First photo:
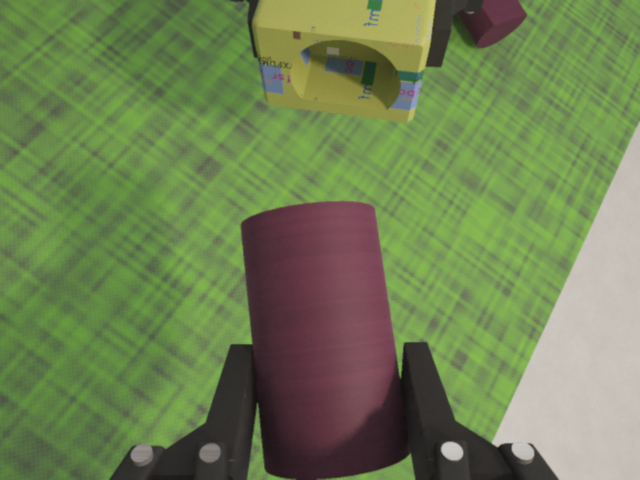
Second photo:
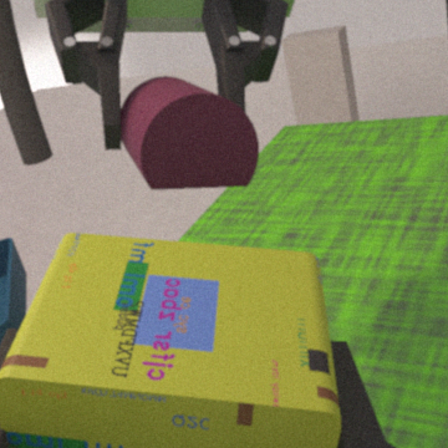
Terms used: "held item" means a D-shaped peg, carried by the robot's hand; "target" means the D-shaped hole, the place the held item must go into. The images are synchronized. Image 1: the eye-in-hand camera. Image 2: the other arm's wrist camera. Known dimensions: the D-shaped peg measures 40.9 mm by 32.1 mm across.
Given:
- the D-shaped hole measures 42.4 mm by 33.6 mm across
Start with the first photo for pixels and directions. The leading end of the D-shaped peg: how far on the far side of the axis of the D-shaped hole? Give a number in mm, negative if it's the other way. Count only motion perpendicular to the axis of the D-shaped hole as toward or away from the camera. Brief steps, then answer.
The first photo: leading end at (308, 218), D-shaped hole at (344, 83)
The second photo: leading end at (200, 154), D-shaped hole at (174, 315)
Let g be the gap along the axis, d the offset away from the first photo's camera, and s the offset to the right in the first photo
s ≈ -2.6 mm
In the first photo it looks 40.8 mm out along the axis: 0.75 g + 0.66 d + 0.01 s = 40.8
In the second photo it looks 53.9 mm out along the axis: 0.66 g - 0.73 d - 0.17 s = 53.9
Solving: g = 66.2 mm, d = -13.4 mm
So: -13.4

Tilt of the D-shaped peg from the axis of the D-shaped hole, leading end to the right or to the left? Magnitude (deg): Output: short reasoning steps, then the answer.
Leading end at (308, 218)
50 mm back along its center line: (328, 388)
If it were straight, that would be at (271, 385)
The difference has a component of 58.4 px to the right
At about 3.64 px/mm, that's 58.4 / 3.64 = 16.0 mm
Its rear end leans asin(16.0 / 50) = 19° that way, so its leading end points to the left
So: left, 19°

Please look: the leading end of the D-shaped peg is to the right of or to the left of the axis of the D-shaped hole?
left

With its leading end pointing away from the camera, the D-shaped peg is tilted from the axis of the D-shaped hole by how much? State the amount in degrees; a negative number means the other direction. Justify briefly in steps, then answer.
If it were straight, the D-shaped peg would be seen about 64° from end-on
It's seen about 78° from end-on
Its rear end leans 78 - 64 = 14° further from the camera, so its leading end points nearer to the camera
So: -14

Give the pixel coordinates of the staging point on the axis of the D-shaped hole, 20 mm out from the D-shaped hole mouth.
(336, 125)

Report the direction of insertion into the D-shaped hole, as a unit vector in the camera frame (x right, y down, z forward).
[0.19, -0.89, 0.42]

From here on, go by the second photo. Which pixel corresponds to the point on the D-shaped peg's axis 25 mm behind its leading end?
(185, 141)

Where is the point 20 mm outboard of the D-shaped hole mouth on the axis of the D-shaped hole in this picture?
(182, 269)

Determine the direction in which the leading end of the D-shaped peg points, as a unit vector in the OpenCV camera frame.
[0.17, 0.27, -0.95]

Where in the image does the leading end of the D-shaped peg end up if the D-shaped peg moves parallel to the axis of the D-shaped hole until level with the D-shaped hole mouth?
(179, 273)

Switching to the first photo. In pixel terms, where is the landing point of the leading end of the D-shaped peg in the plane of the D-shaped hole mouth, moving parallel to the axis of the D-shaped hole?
(343, 56)
